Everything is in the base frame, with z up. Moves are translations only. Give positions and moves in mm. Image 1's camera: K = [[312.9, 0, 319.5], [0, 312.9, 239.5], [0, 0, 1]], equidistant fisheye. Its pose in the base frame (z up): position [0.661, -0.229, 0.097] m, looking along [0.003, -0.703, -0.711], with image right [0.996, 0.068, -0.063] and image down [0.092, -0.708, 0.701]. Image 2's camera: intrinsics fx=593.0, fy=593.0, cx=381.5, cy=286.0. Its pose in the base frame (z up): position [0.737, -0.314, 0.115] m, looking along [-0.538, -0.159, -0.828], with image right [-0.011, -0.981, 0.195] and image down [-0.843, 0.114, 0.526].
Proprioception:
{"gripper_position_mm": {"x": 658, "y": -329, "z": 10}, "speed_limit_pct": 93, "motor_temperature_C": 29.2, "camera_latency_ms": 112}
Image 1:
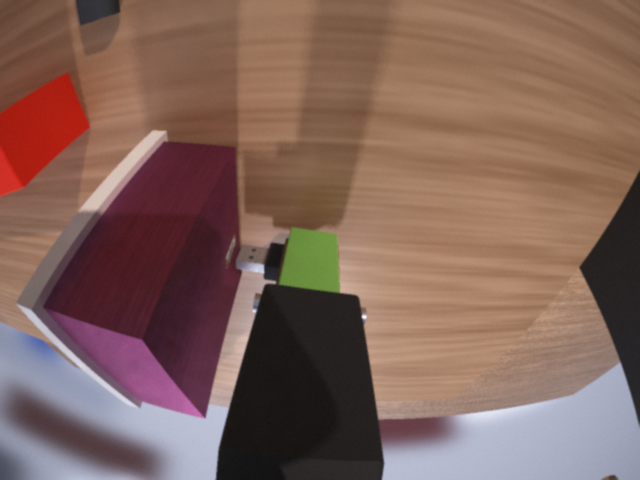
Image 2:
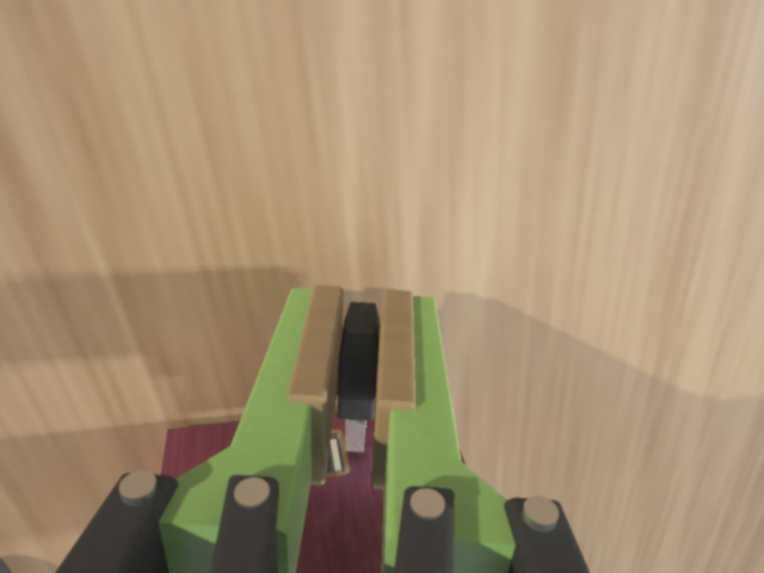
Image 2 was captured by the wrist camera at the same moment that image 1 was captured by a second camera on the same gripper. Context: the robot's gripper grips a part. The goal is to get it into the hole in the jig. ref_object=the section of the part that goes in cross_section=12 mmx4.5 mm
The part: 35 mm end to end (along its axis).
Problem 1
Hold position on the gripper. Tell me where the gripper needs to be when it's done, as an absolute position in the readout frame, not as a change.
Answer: {"x": 658, "y": -329, "z": 10}

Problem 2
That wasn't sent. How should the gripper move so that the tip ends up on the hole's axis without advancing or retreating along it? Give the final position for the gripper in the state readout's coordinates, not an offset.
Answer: {"x": 658, "y": -323, "z": 13}
